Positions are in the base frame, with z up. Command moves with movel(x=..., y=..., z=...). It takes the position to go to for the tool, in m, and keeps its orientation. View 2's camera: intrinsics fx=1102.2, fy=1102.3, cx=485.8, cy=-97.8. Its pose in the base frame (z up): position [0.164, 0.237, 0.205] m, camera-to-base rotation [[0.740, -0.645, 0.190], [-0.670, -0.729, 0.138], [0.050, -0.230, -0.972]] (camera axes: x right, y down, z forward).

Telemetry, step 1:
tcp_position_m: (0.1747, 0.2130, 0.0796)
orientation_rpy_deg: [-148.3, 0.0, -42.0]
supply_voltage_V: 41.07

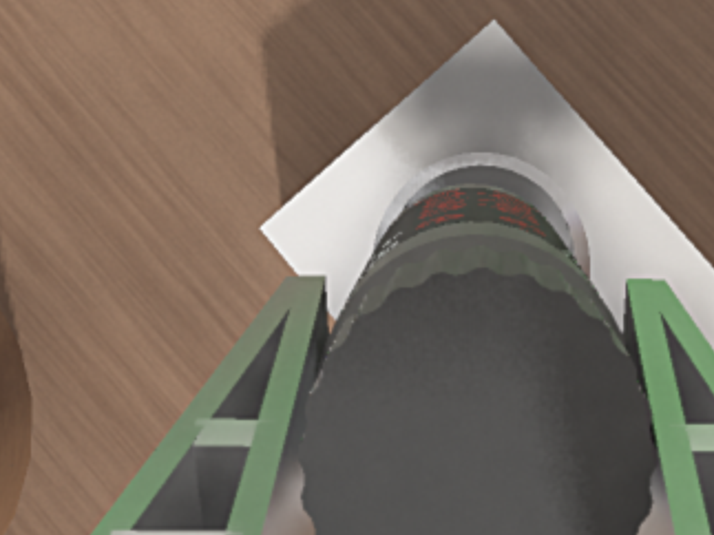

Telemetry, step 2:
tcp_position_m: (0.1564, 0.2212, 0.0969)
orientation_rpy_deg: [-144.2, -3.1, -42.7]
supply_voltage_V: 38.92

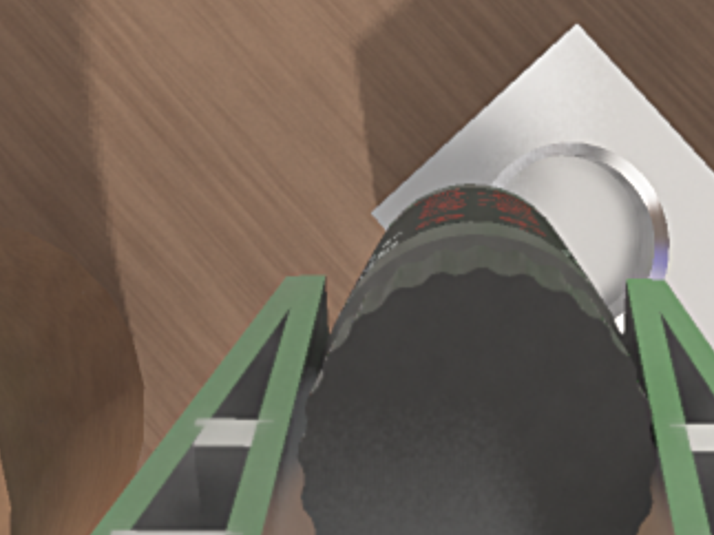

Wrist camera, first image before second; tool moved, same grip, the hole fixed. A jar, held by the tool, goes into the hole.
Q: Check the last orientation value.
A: [-144.2, -3.1, -42.7]
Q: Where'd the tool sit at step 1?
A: (0.1747, 0.2130, 0.0796)
